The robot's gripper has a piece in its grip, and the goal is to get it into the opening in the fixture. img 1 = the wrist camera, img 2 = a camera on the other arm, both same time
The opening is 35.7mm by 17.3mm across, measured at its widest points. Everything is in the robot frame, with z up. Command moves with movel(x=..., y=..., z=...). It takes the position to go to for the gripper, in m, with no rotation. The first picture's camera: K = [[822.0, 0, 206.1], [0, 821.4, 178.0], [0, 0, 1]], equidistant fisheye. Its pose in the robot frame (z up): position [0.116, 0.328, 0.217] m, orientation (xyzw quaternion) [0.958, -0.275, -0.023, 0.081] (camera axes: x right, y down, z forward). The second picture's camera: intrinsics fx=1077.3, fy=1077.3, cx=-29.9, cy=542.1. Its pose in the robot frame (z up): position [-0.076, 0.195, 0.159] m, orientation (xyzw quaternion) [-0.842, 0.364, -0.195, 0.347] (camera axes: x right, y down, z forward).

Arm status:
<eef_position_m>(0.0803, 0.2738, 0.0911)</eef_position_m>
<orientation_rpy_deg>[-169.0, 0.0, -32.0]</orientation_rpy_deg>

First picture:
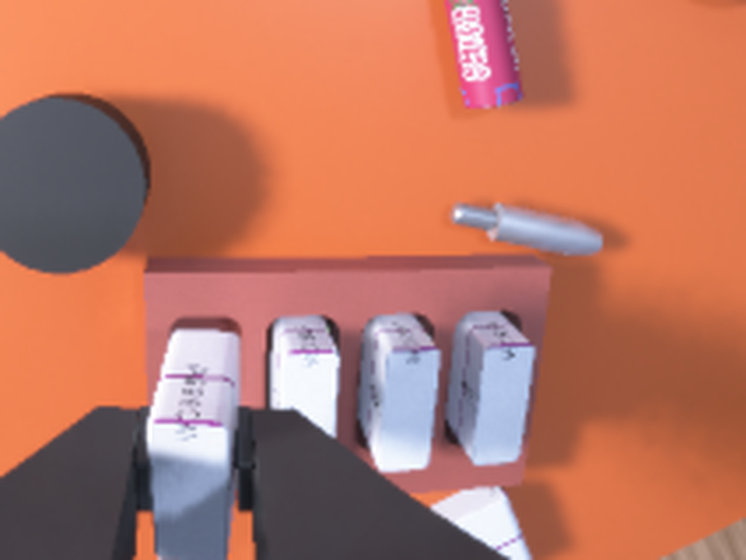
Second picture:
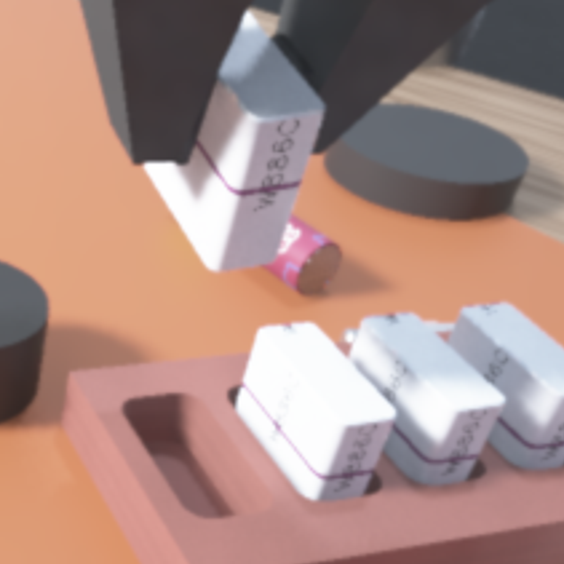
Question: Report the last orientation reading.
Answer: [-169.0, 0.0, -32.0]
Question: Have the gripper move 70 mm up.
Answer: movel(x=0.0803, y=0.2738, z=0.1611)
